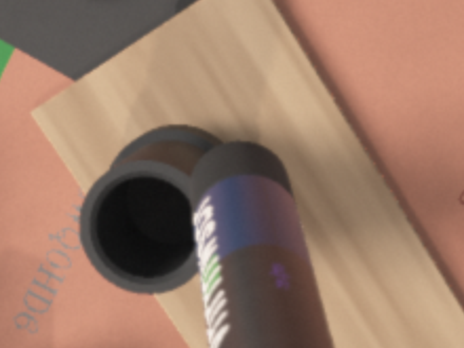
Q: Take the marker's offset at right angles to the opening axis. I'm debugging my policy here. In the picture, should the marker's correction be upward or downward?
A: Downward

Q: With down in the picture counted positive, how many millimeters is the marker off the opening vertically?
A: -9.7 mm

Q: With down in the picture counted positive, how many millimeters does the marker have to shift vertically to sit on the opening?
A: 9.7 mm

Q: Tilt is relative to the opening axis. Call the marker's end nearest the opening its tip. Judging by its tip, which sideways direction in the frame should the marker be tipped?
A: Right

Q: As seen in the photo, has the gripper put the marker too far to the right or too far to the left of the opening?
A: It has put it too far to the right.

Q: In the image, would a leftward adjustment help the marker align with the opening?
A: Yes

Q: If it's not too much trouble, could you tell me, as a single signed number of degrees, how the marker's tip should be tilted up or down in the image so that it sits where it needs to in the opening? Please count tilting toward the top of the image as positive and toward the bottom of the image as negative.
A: -17°

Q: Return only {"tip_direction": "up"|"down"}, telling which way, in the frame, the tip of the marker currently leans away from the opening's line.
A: {"tip_direction": "up"}

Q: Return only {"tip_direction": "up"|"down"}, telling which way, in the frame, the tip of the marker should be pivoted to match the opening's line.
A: {"tip_direction": "down"}
